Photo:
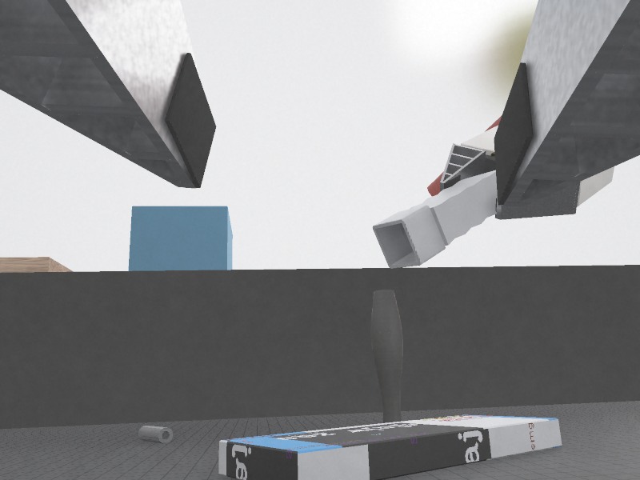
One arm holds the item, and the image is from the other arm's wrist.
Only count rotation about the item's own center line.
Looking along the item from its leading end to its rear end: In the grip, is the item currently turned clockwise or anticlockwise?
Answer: Anticlockwise

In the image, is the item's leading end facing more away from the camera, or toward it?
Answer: Toward

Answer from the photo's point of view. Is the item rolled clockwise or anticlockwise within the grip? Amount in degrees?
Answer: 27 deg anticlockwise
